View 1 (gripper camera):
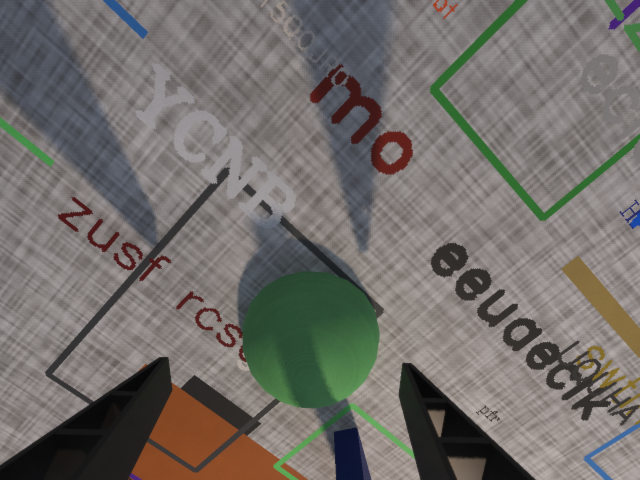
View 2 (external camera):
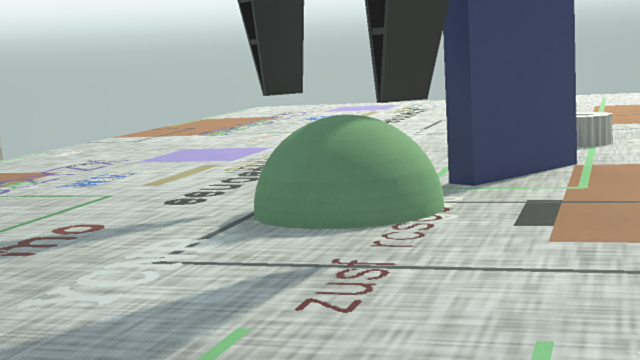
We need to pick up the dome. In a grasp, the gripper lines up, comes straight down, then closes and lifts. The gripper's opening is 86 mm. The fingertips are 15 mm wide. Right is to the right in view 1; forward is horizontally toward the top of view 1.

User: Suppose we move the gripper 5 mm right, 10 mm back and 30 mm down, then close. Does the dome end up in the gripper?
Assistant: Yes

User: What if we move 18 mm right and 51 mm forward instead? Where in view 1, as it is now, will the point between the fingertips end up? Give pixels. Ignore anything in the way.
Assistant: [336, 249]

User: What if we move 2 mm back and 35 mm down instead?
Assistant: [292, 330]

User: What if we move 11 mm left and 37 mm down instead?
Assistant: [269, 323]
